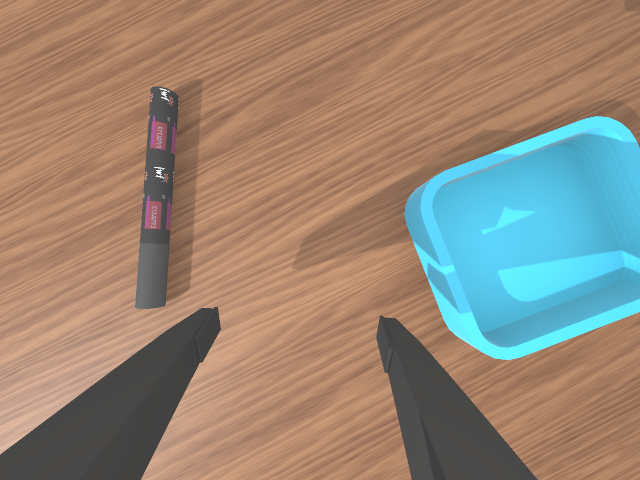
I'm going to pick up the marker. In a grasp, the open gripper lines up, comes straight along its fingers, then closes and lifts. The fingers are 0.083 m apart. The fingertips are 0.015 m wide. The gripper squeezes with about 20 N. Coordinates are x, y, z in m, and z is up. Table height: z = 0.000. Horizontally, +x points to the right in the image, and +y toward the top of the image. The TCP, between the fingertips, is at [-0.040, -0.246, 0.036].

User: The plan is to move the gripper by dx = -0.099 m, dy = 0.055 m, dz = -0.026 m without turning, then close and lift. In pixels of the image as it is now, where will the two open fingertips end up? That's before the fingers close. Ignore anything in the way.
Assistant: [84, 220] and [213, 226]

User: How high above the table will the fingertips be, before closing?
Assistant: 0.010 m

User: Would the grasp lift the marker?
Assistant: Yes.

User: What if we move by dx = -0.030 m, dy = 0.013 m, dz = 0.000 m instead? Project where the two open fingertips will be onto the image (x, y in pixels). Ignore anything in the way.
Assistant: [163, 292] and [319, 300]

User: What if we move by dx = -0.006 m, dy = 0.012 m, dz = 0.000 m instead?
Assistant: [208, 294] and [365, 302]

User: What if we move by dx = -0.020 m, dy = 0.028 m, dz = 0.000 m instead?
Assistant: [182, 265] and [338, 273]

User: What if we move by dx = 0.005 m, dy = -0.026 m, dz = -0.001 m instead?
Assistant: [229, 367] and [388, 375]

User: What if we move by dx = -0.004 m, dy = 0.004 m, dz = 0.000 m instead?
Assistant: [213, 309] and [370, 318]

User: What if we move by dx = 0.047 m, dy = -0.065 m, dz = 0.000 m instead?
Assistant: [309, 446] and [472, 455]

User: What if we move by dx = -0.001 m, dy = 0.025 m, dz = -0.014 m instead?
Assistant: [229, 268] and [369, 275]
